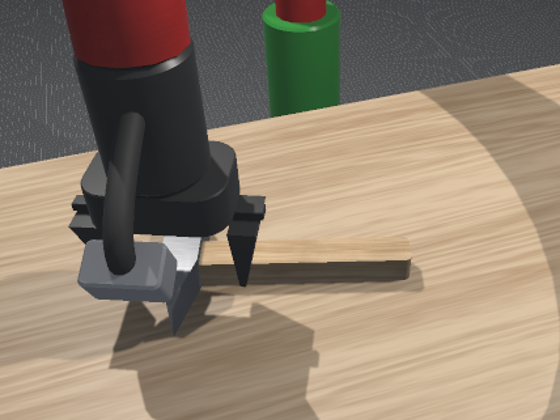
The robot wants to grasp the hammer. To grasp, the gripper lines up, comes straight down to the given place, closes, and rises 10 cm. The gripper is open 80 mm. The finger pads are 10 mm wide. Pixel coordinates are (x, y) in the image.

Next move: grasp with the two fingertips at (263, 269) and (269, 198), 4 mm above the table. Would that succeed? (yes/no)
no
